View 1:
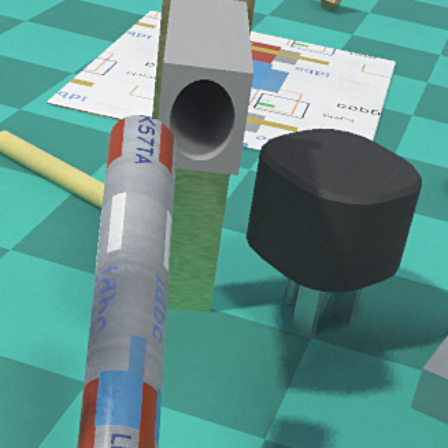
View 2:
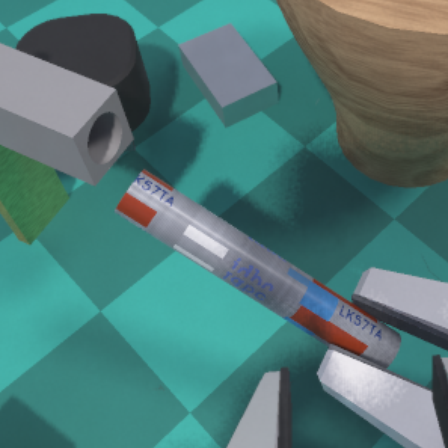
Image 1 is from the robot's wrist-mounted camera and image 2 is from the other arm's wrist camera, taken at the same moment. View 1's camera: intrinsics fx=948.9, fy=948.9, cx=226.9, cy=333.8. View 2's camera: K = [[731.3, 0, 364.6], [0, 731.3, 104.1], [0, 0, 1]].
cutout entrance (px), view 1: (202, 121)
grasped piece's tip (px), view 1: (143, 145)
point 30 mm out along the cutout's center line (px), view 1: (200, 208)
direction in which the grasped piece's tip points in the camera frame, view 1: [0.02, -0.88, 0.47]
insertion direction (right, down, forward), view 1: [-0.01, -0.58, 0.81]
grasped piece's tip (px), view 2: (129, 190)
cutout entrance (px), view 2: (105, 138)
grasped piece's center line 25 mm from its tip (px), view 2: (232, 256)
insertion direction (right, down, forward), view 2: [-0.91, -0.33, 0.24]
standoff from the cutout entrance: 0.013 m
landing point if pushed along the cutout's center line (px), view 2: (78, 168)
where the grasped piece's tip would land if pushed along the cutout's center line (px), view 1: (147, 112)
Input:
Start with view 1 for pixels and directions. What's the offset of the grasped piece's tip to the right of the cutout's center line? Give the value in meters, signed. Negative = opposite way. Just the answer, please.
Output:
-0.009
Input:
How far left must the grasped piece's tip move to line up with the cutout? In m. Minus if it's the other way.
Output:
-0.009
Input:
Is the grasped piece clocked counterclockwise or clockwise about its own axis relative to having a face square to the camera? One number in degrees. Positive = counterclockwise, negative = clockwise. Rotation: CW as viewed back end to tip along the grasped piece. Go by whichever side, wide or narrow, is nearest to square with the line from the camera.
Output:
9
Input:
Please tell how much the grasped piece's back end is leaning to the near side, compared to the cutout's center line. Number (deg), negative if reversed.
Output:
-26
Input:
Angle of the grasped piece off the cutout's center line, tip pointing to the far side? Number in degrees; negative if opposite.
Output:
-26
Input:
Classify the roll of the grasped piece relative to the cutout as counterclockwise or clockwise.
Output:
counterclockwise
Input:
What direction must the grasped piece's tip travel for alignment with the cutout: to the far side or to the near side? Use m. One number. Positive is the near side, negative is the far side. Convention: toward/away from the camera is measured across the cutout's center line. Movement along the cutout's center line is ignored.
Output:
-0.001
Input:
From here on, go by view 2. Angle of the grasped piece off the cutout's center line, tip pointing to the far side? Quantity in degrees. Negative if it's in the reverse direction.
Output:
-25
